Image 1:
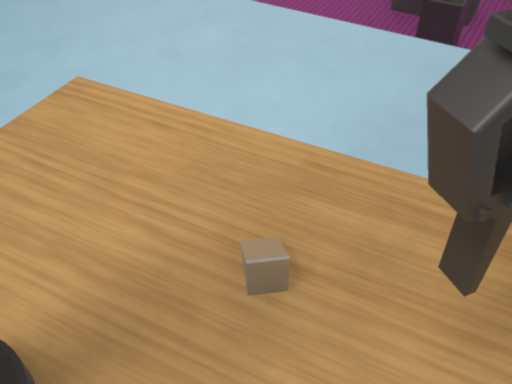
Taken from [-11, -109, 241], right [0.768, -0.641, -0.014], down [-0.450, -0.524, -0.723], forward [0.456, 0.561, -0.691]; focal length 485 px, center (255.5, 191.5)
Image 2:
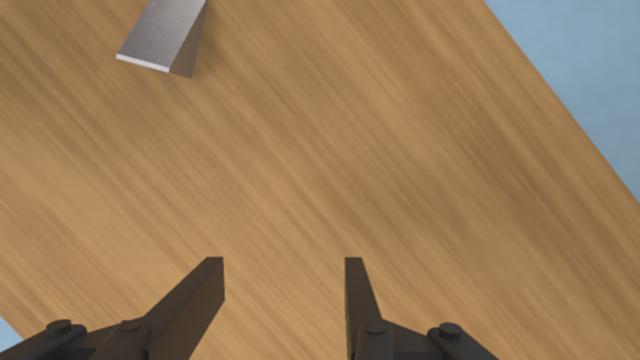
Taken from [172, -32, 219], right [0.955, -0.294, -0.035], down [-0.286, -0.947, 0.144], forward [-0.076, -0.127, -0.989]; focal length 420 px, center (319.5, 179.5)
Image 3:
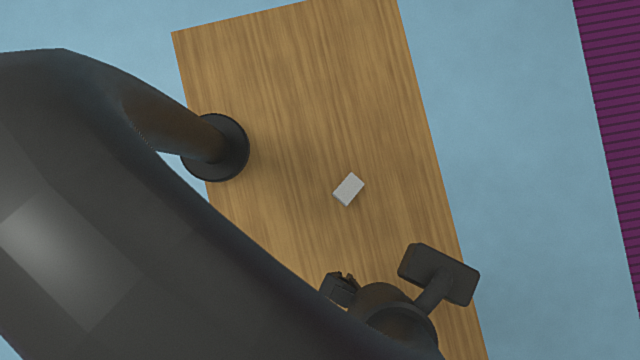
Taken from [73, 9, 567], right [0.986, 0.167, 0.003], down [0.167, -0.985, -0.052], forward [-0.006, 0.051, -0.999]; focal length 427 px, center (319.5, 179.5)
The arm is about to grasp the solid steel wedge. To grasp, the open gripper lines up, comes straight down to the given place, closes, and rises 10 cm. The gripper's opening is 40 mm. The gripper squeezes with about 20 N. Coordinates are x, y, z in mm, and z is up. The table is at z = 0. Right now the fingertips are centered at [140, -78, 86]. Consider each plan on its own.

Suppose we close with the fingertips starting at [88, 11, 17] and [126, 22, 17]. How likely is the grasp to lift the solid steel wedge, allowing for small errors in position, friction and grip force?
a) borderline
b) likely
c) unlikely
c

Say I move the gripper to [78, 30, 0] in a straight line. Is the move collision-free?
No

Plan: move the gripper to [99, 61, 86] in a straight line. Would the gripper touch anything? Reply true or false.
false

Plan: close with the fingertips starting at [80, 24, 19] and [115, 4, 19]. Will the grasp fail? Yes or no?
No

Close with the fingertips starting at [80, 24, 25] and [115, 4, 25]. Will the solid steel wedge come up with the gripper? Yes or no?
Yes

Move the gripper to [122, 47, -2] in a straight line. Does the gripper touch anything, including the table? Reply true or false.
true

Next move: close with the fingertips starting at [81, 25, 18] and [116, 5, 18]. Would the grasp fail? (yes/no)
no

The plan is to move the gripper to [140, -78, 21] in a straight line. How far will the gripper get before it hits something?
All the way

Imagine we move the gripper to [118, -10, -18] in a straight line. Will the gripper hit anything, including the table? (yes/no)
yes
